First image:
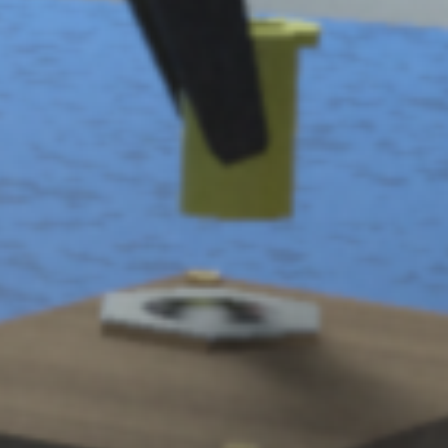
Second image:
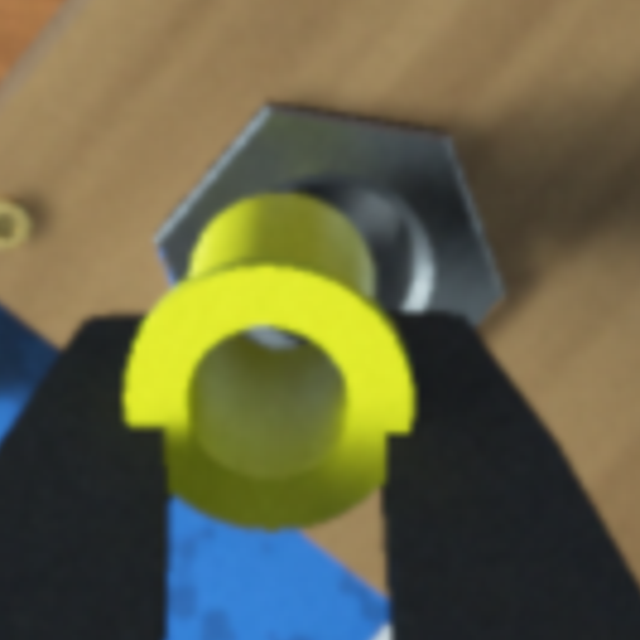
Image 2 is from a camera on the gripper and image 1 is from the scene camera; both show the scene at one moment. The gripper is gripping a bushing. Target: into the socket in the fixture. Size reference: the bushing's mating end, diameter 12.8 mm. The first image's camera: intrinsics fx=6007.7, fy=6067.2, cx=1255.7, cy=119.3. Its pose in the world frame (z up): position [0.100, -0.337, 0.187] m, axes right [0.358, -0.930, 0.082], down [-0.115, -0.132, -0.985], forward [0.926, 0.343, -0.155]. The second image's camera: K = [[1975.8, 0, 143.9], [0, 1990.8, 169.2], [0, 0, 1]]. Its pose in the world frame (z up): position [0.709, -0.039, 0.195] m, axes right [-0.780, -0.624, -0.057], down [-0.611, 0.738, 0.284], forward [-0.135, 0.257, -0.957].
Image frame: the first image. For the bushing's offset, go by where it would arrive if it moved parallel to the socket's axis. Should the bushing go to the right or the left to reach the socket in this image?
The left

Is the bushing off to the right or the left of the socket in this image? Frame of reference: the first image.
The right

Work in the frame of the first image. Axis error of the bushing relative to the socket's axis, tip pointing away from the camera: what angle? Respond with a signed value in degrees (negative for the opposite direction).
-3

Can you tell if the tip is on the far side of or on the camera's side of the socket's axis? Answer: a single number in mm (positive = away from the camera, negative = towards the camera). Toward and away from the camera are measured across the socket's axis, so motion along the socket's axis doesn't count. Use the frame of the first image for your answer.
4.1

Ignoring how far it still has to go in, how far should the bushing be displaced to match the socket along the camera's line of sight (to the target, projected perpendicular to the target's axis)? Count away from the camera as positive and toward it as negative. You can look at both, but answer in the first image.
-4.1 mm
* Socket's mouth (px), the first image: (210, 310)
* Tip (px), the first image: (236, 213)
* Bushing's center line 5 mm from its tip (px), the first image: (238, 169)
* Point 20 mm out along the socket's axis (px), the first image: (221, 130)
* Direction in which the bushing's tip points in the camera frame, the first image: [-0.06, 0.99, 0.11]
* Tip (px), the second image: (282, 280)
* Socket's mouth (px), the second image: (329, 270)
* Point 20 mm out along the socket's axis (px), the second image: (339, 372)
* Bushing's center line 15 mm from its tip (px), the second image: (272, 363)
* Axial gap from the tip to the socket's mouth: 10.1 mm
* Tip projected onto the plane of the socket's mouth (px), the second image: (280, 234)
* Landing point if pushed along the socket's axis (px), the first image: (231, 303)

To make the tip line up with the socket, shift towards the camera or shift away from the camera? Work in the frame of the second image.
Away
